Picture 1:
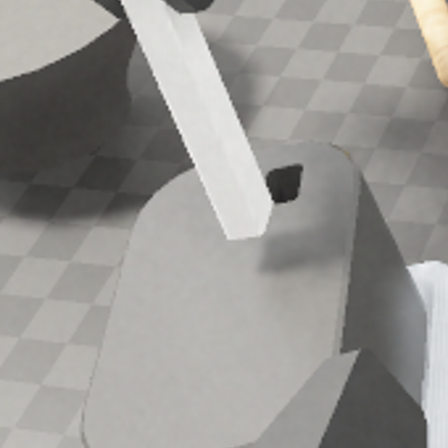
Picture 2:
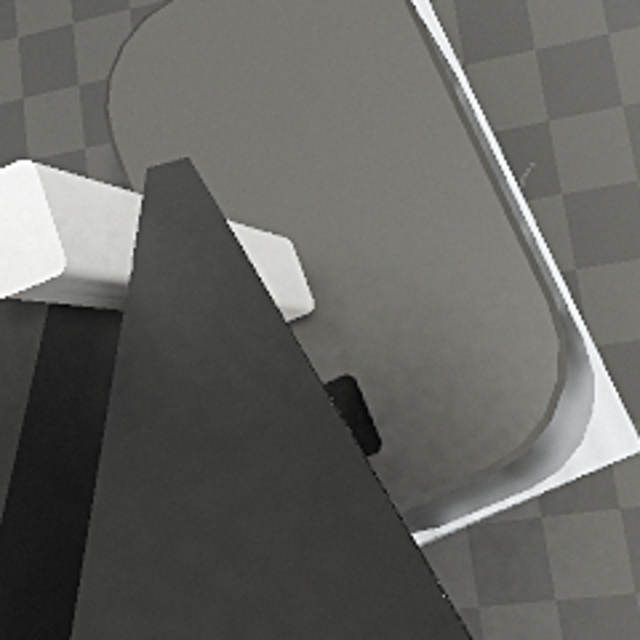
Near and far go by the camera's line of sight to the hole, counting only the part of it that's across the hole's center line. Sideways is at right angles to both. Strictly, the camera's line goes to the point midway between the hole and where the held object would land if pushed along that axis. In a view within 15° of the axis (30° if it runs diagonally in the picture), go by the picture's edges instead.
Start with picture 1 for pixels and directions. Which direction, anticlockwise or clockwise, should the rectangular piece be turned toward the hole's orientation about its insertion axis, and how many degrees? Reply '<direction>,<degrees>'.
anticlockwise,3

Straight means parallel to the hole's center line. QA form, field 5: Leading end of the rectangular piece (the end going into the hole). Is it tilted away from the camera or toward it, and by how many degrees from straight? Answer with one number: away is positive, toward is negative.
-4°

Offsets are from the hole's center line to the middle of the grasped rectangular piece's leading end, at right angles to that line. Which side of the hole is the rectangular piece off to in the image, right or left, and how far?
Left, 6.0 mm

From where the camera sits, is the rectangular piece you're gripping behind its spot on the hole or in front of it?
In front

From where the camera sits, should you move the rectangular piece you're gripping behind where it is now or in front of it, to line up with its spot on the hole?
Behind

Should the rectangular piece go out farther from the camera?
Yes

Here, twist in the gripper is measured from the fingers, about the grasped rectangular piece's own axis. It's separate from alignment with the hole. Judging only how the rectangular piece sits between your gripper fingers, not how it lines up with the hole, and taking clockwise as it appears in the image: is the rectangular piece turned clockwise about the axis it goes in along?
No

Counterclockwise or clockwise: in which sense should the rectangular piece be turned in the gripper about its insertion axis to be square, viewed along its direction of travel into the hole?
Clockwise

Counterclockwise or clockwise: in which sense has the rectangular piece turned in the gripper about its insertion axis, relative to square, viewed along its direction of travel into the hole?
Counterclockwise

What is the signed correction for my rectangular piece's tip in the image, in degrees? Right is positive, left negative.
4°

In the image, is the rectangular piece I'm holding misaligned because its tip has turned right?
No
